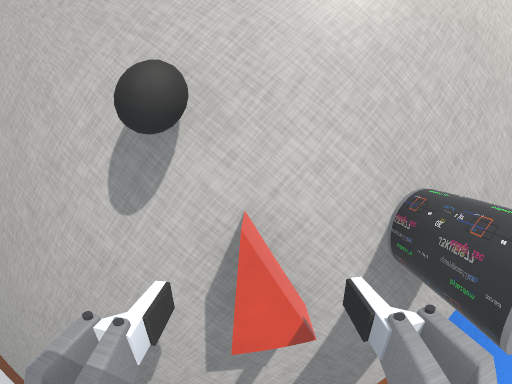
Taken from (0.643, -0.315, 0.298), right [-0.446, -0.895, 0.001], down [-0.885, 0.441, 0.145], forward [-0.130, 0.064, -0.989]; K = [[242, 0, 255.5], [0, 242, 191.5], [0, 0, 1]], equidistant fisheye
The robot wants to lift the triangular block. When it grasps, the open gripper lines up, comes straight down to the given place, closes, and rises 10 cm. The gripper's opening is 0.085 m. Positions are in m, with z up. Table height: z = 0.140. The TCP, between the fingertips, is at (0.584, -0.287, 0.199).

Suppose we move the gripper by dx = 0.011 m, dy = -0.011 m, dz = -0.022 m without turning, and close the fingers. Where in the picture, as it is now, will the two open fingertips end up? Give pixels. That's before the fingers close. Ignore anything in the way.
(190, 252) and (343, 249)

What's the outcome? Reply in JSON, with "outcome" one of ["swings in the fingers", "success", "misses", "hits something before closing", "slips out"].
{"outcome": "success"}
